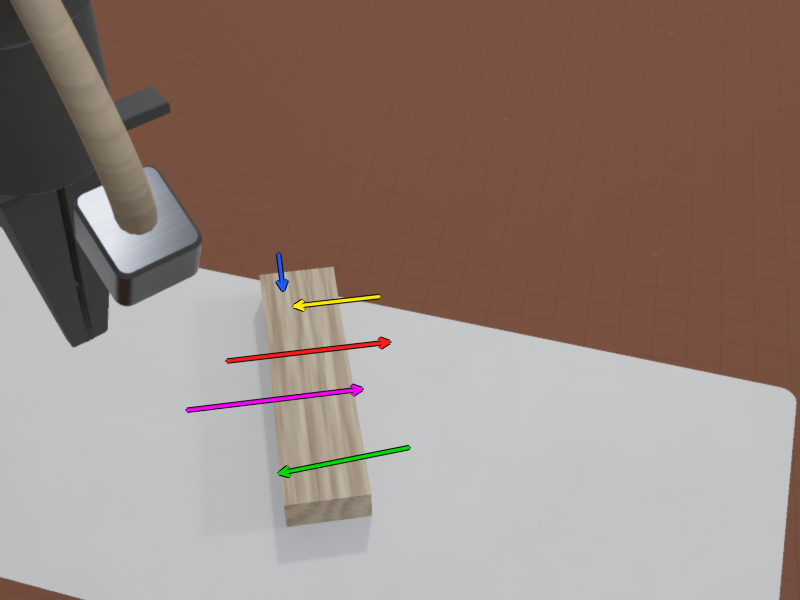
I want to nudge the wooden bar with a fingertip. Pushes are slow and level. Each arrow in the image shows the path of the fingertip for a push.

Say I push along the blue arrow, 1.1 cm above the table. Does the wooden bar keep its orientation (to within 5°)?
Yes.
